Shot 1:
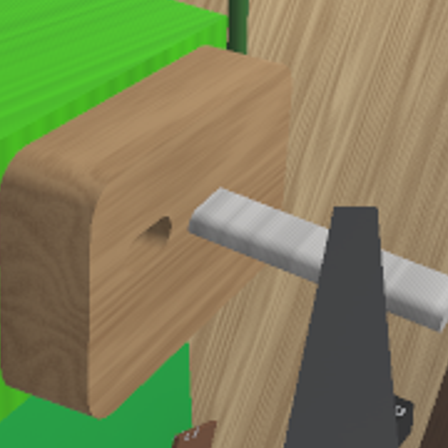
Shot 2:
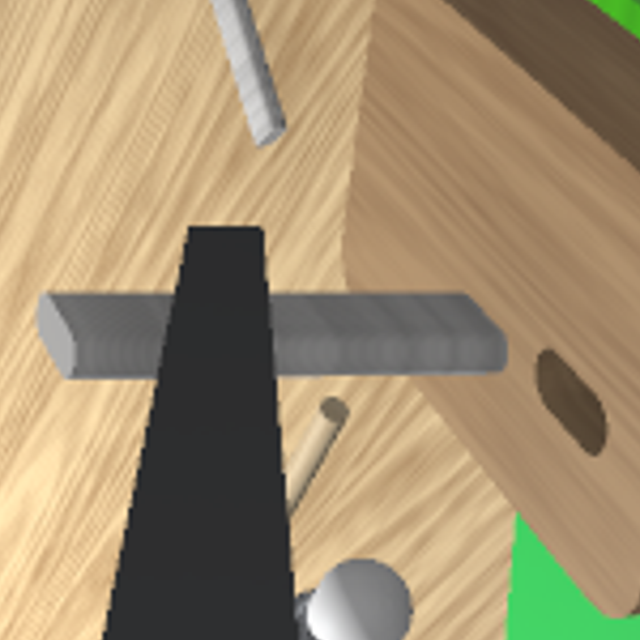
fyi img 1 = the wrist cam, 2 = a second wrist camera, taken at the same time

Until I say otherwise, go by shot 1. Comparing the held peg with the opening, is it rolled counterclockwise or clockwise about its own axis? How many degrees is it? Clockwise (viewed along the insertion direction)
Counterclockwise, 3°
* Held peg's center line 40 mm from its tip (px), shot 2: (65, 334)
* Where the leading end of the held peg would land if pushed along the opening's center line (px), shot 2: (500, 330)
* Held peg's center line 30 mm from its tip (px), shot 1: (384, 280)
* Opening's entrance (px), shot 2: (570, 401)
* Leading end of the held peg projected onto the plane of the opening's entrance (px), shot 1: (193, 206)
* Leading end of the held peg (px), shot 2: (480, 332)
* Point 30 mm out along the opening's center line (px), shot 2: (251, 446)

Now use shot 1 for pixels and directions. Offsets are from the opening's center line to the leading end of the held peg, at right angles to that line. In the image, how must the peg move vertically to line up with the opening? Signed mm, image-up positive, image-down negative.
-7.3 mm

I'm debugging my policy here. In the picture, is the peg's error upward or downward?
Upward
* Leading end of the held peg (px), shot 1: (205, 210)
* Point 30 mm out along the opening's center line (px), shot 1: (337, 302)
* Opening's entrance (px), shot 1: (149, 244)

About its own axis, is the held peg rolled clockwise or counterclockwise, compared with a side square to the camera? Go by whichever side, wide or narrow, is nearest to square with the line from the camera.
Counterclockwise

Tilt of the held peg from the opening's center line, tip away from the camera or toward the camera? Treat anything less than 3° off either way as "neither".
Toward

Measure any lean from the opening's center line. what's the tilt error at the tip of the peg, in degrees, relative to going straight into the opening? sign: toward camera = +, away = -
+4°

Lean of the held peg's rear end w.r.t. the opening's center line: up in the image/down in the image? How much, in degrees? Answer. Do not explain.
Down, 5°

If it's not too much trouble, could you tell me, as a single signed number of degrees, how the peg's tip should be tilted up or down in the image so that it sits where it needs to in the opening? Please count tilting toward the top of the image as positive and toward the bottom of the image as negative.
-5°
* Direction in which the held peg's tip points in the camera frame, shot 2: [0.91, 0.04, 0.40]

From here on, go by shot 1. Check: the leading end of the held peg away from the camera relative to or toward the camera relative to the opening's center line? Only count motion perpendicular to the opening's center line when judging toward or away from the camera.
Away

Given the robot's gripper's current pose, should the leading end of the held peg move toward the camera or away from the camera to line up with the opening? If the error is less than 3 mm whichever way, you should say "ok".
Toward
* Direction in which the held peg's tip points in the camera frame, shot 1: [-0.91, -0.33, 0.24]

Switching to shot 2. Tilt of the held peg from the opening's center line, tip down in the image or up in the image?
Down

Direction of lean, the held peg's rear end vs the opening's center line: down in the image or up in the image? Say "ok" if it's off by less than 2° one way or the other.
Up

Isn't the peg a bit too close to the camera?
No
